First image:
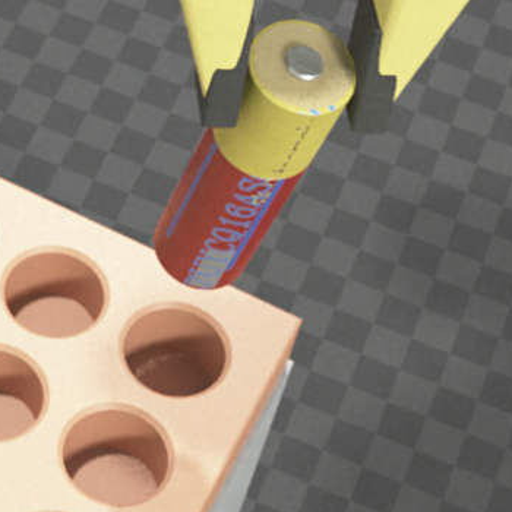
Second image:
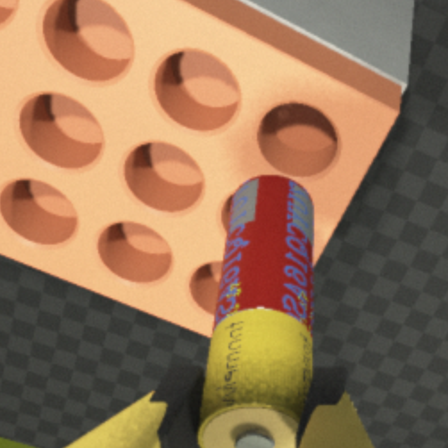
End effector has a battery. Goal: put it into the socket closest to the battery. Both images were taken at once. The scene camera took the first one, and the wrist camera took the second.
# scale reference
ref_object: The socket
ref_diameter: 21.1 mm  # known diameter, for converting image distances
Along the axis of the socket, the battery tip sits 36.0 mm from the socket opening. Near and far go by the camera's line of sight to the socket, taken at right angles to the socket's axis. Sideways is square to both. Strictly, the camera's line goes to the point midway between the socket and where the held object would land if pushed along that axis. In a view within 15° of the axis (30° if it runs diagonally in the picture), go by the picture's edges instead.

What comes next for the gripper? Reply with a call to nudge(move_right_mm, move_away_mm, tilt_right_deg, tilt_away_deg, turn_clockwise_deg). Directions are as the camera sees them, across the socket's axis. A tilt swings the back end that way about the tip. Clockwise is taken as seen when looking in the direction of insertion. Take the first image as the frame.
nudge(0.4, -0.9, -8, 4, 0)
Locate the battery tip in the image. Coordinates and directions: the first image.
[199, 248]
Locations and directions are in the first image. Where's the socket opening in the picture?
[175, 349]
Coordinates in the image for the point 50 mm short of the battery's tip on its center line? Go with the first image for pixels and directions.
[276, 112]
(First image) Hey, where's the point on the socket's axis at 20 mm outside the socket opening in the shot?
[188, 297]
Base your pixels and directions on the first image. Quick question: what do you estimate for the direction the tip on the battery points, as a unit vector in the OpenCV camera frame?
[-0.13, 0.49, 0.86]
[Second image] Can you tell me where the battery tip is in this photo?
[272, 208]
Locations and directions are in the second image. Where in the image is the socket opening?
[296, 142]
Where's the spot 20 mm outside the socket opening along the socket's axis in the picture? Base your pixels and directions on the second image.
[285, 178]
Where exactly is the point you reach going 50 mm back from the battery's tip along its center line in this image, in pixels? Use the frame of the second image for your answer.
[260, 372]
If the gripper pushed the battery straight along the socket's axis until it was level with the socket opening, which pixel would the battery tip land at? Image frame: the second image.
[295, 139]
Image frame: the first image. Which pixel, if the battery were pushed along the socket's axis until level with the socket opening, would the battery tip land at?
[174, 345]
